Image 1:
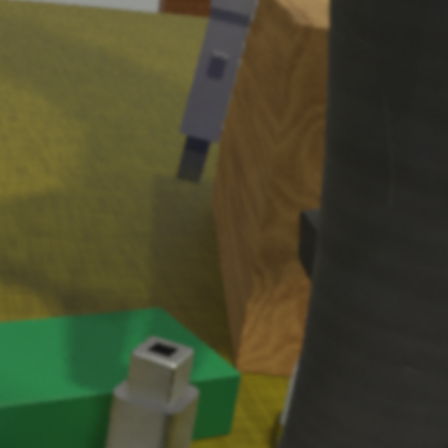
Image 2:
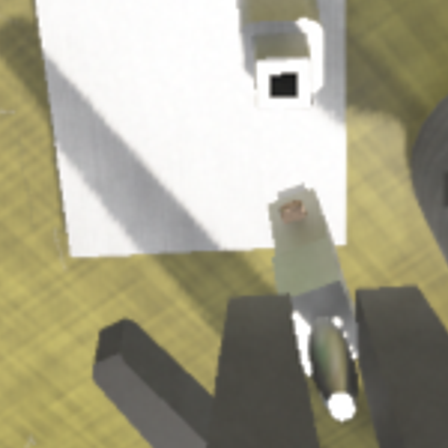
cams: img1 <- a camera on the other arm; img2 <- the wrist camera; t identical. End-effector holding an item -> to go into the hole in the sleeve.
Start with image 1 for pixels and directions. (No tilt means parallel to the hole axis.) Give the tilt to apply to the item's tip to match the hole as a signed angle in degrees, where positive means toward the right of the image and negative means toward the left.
+6°

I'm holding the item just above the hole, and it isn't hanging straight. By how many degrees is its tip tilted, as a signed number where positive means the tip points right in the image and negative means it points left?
-6°

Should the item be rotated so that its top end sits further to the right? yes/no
no

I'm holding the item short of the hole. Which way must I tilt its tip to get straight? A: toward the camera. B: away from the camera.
B

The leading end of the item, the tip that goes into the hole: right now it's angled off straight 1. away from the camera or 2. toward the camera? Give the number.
2
